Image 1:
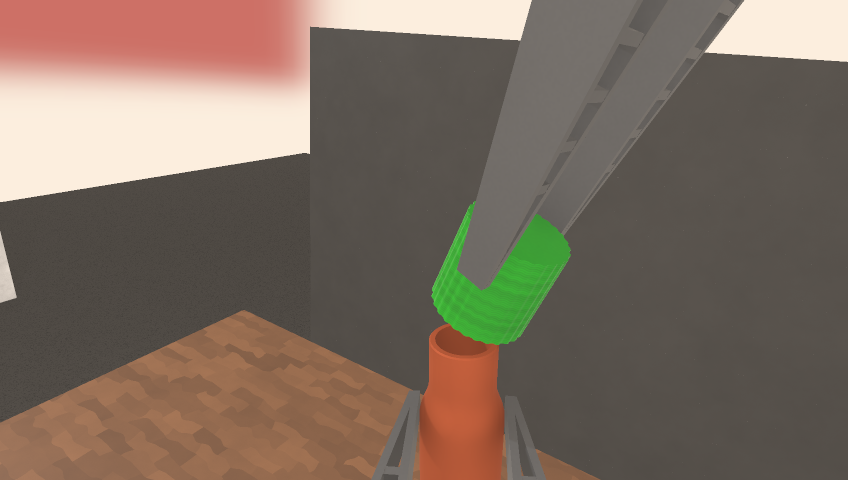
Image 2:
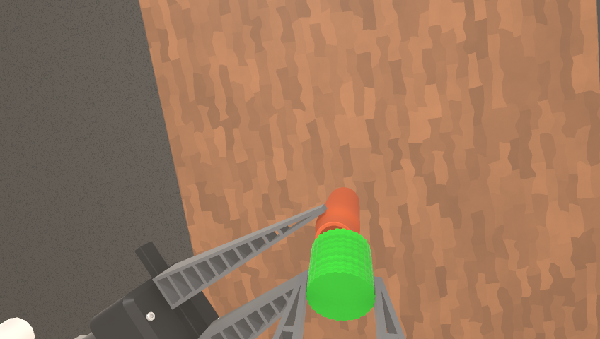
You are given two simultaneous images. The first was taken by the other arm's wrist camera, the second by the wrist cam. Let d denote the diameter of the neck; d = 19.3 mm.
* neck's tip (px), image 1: [463, 339]
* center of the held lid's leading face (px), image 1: [478, 306]
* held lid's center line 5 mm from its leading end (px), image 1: [485, 293]
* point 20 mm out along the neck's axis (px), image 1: [465, 272]
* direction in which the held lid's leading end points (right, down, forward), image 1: [-0.32, 0.78, 0.53]
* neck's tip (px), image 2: [334, 241]
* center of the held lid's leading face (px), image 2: [340, 251]
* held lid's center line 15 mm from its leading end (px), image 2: [340, 276]
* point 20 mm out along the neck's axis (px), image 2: [331, 255]
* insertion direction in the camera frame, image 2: [0.17, -0.08, 0.98]
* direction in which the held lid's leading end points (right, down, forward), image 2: [0.12, -0.47, 0.88]
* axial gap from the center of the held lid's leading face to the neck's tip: 9.2 mm
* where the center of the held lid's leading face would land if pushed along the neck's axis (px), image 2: [341, 245]
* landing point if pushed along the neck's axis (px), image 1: [477, 336]
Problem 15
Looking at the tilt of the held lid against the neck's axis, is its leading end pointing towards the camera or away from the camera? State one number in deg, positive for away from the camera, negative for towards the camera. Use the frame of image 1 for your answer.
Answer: 12
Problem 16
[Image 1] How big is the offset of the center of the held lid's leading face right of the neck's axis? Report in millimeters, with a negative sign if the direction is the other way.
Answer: 3.6
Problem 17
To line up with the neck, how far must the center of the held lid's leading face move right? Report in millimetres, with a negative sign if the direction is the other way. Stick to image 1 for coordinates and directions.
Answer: -3.6
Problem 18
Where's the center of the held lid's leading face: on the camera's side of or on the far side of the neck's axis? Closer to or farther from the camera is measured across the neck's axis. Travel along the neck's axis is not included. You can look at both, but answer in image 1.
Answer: far side
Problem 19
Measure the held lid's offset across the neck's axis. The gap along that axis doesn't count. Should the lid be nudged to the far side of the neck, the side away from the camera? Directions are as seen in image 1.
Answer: No
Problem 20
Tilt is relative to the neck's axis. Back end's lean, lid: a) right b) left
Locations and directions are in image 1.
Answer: a
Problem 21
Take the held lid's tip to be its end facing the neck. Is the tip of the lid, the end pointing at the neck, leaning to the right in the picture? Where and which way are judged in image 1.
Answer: No
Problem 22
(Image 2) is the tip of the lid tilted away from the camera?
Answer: no
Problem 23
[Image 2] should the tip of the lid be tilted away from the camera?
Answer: yes
